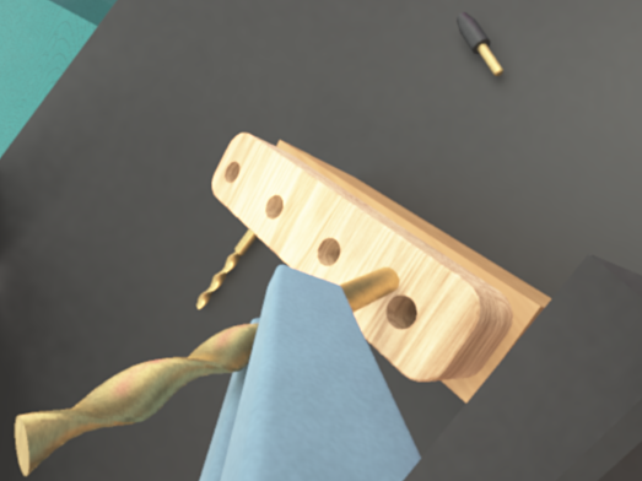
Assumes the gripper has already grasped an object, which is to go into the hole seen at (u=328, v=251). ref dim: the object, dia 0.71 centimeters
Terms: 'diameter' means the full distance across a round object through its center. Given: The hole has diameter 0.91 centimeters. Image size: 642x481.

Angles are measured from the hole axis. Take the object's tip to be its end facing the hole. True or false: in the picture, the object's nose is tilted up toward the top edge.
True

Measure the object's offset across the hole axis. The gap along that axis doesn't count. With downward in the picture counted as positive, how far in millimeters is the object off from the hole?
+3 mm

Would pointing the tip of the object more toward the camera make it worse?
No

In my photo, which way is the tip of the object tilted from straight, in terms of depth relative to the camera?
Away from the camera

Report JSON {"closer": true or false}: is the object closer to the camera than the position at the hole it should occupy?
{"closer": true}
